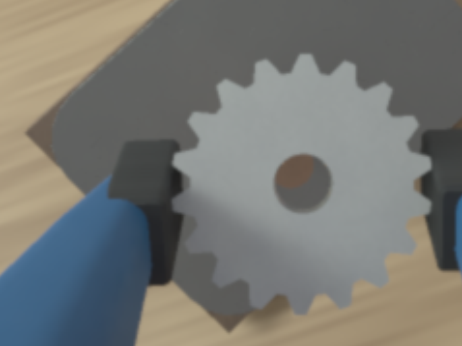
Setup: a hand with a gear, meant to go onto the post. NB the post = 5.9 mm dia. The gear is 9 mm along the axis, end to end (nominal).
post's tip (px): (291, 165)
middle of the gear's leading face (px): (303, 181)
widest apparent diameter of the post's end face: 46 px
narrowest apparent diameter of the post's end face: 44 px
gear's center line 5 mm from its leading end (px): (303, 182)
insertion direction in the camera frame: [-0.24, -0.09, 0.97]
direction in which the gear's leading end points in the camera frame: [-0.09, 0.07, 0.99]

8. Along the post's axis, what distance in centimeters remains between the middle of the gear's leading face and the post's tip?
Can't tell exactly from nearly end-on: roughly 0.90 to 2.40 cm. A look from the side would settle it.
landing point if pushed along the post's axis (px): (291, 166)

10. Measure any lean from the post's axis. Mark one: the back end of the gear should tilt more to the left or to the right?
right

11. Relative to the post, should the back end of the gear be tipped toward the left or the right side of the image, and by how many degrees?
Toward the right side, 8.1 degrees

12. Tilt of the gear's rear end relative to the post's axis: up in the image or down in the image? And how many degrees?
9.1 degrees up
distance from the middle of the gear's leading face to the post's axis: 0.01 cm
